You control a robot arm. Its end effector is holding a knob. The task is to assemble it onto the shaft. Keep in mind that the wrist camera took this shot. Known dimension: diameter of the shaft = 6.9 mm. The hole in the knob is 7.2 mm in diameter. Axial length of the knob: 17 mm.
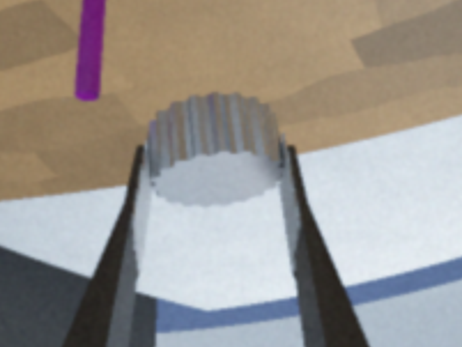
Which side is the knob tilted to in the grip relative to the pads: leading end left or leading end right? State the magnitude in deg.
Left, 6 degrees
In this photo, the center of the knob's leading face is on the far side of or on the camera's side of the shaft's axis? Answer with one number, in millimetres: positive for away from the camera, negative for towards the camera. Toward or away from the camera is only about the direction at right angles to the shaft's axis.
12.2
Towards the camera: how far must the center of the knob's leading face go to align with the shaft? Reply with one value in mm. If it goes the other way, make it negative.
12.2
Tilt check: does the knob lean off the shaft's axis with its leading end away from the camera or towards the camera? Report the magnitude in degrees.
Away, 9 degrees
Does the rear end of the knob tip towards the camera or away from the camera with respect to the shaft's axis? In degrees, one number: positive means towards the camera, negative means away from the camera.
9
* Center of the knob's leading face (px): (211, 126)
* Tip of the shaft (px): (87, 97)
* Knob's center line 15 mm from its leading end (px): (218, 175)
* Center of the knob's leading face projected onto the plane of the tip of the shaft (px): (211, 116)
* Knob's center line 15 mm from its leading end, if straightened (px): (214, 178)
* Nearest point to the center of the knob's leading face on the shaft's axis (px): (86, 108)
